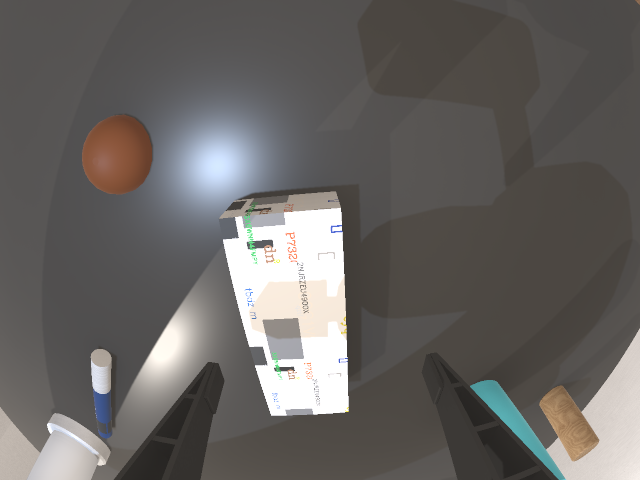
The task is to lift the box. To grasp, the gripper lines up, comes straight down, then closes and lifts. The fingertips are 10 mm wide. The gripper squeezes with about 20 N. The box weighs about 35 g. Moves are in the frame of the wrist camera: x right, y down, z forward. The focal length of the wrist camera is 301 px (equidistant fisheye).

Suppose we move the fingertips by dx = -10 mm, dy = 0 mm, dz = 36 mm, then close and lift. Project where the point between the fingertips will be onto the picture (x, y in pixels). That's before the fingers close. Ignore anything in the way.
[301, 340]

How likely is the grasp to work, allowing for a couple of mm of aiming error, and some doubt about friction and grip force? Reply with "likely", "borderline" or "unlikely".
likely
